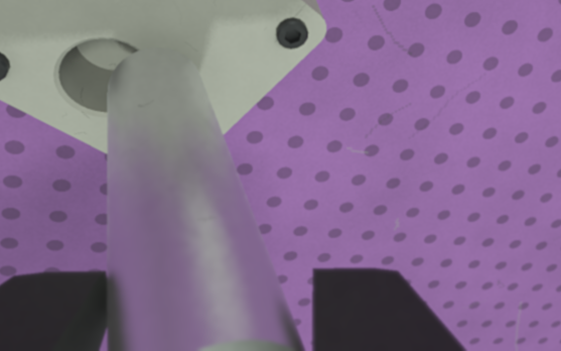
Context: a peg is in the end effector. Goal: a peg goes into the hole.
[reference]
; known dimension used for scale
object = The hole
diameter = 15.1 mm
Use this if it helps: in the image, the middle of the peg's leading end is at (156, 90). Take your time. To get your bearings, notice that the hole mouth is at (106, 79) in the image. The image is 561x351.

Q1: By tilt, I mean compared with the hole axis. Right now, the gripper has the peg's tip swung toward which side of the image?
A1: Left
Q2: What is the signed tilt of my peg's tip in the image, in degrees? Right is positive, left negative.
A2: -6°
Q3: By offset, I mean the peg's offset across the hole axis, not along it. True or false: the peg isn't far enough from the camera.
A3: True
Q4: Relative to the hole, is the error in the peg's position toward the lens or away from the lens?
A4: Toward the lens
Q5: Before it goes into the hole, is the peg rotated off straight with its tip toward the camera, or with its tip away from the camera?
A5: It's rotated with its tip away from the camera.
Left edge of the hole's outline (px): (58, 72)
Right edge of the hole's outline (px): (152, 85)
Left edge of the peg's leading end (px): (107, 85)
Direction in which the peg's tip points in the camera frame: [-0.34, -0.34, 0.87]
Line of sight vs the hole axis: 35°
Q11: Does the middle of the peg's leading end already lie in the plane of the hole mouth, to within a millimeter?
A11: No
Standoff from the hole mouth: 0.006 m
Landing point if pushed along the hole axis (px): (158, 69)
